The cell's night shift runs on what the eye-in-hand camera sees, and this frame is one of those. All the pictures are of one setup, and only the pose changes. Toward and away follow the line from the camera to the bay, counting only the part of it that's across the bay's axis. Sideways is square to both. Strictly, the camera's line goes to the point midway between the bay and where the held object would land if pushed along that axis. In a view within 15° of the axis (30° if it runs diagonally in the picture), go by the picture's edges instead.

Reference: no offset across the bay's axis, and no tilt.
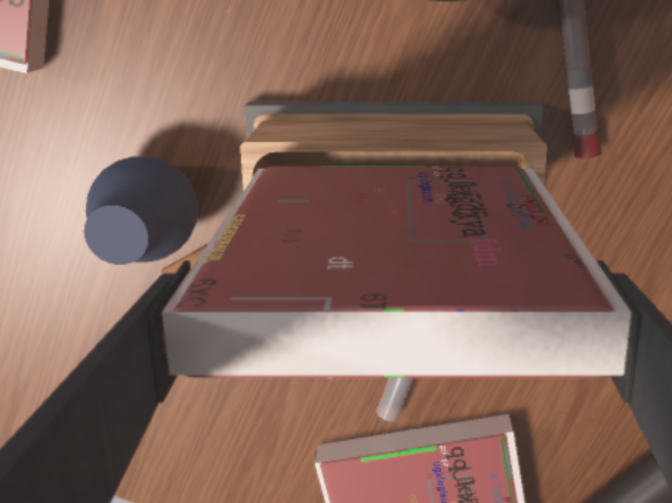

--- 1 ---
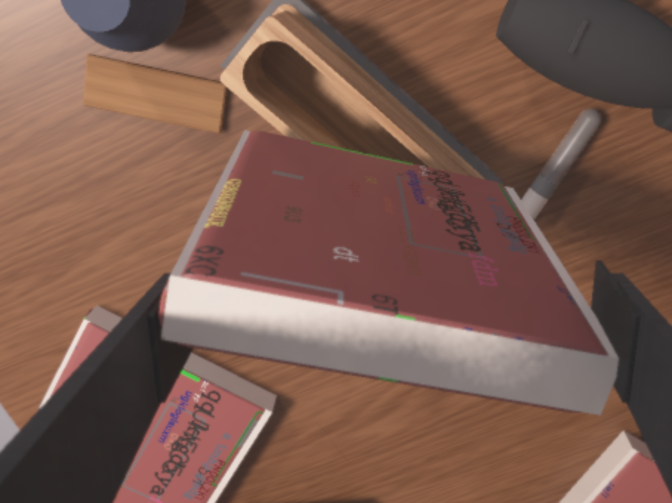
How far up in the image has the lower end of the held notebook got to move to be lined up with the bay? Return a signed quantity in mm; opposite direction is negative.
6.3
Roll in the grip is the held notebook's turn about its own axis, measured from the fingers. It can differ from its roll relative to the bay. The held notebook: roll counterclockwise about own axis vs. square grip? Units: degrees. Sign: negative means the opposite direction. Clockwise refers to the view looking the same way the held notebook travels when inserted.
-14
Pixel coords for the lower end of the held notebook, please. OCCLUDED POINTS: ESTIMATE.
(376, 179)
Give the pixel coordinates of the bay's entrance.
(362, 149)
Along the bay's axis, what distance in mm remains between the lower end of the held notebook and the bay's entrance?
Hard to tell from nearly end-on: about 9 to 34 mm. A look from the side would help.

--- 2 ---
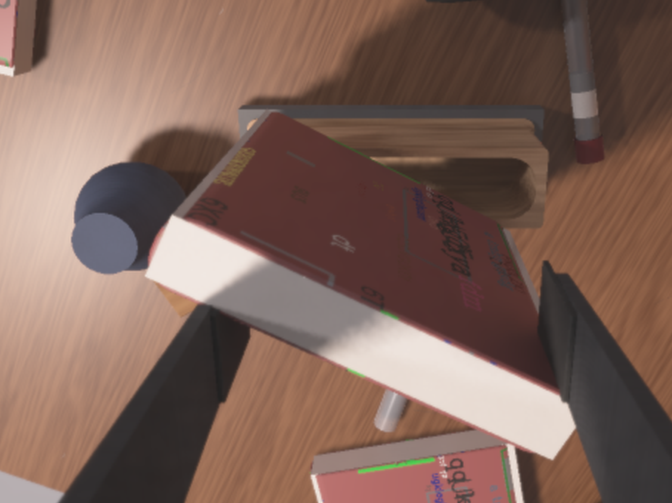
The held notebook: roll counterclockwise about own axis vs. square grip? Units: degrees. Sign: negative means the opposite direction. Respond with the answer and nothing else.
-27
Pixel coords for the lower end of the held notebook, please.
(380, 188)
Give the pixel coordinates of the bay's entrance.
(390, 189)
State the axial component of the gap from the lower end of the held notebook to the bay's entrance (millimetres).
0.2 mm

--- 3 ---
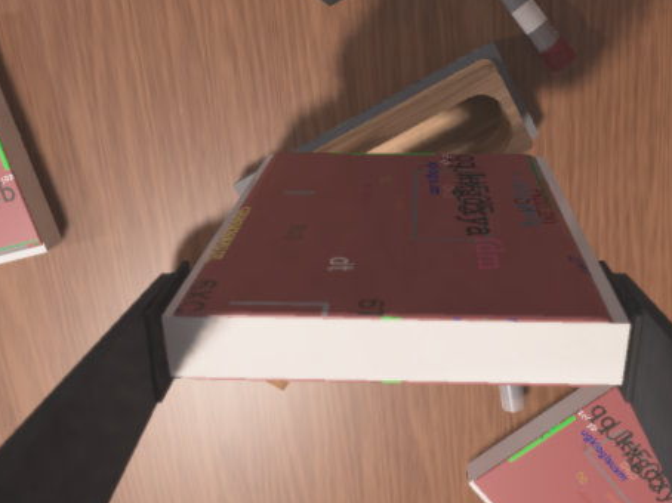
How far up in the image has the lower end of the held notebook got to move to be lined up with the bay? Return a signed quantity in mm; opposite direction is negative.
-3.0
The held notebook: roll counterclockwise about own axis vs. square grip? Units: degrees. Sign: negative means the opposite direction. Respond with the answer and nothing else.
0
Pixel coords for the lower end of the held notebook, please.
(403, 175)
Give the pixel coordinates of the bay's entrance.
(378, 182)
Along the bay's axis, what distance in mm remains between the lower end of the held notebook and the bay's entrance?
Hard to tell from nearly end-on: about 0 to 24 mm. A look from the side would help.

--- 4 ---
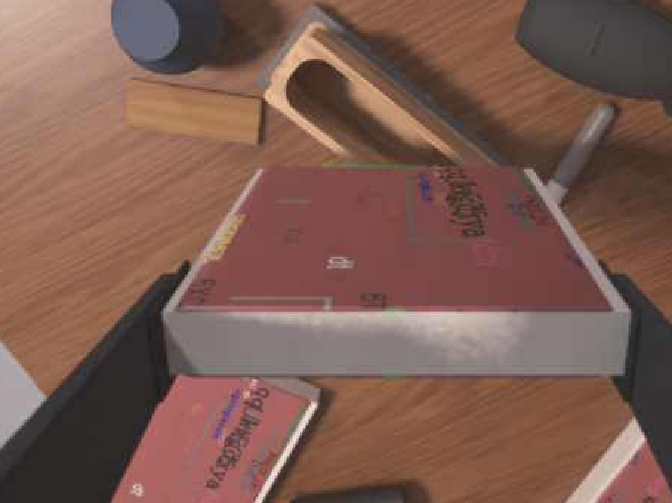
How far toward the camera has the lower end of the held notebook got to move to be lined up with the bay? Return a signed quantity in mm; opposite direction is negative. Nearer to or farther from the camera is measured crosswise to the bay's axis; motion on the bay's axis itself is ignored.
3.0
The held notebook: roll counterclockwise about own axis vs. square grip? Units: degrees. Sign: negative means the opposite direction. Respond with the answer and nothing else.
0
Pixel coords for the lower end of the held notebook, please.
(393, 189)
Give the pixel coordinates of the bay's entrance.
(398, 154)
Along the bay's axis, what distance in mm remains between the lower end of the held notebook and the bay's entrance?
Hard to tell from nearly end-on: about 25 to 51 mm. A look from the side would help.

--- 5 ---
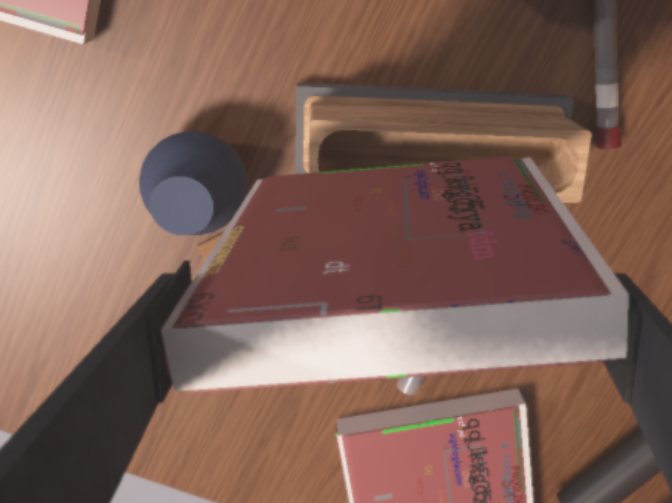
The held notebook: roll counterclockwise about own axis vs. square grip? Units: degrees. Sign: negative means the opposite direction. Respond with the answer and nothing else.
5
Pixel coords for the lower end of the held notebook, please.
(393, 189)
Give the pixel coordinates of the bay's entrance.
(450, 163)
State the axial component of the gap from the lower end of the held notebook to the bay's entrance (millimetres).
23.2 mm

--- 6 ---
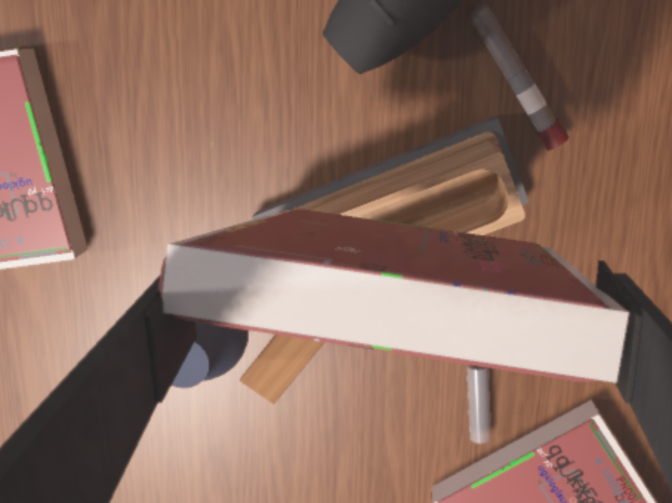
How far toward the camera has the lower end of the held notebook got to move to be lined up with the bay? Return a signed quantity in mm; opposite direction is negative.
-4.5
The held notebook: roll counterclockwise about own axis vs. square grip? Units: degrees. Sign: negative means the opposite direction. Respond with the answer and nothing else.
-8
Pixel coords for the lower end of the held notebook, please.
(413, 248)
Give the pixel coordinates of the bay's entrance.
(386, 234)
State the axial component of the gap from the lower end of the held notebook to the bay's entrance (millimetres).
30.0 mm

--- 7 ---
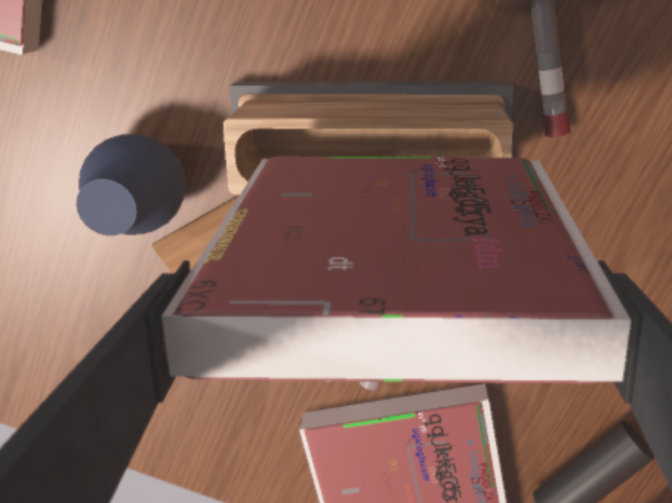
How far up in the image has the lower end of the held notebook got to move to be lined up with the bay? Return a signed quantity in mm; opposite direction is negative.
0.8
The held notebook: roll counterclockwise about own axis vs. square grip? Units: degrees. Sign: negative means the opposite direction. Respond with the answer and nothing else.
0
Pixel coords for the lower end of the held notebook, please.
(398, 179)
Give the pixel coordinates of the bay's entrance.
(368, 157)
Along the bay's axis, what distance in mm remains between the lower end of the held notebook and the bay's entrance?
Hard to tell from nearly end-on: about 19 to 45 mm. A look from the side would help.
